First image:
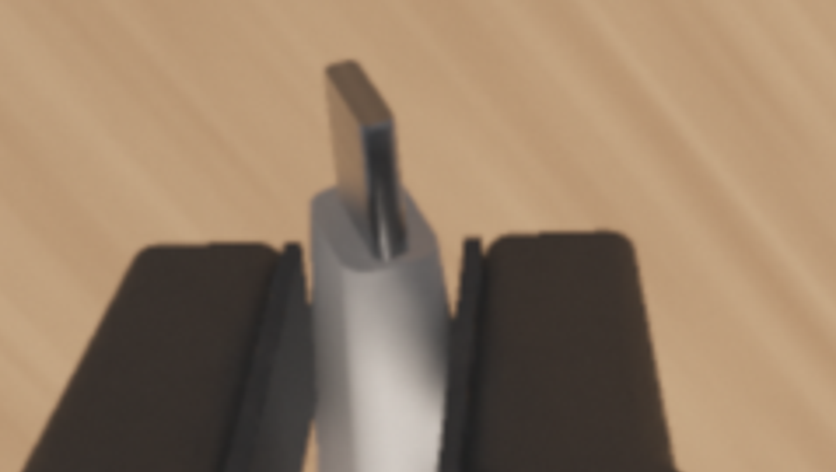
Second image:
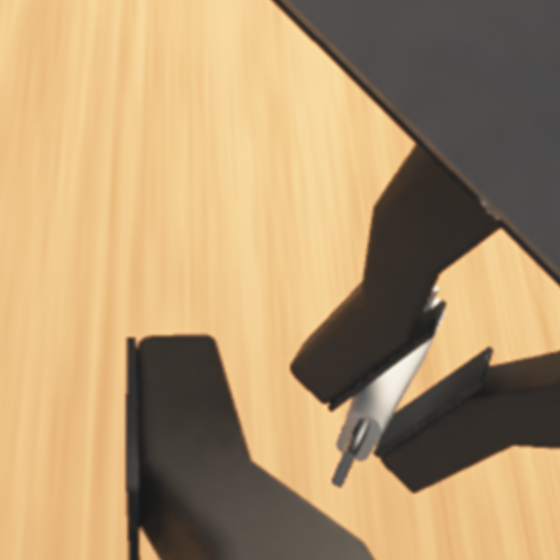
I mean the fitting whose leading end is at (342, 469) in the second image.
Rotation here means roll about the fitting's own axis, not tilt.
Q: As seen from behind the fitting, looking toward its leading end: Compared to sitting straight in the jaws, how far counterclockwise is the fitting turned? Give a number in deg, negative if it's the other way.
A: -24

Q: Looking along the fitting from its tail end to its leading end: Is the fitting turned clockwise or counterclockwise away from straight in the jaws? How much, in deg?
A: Clockwise, 24°
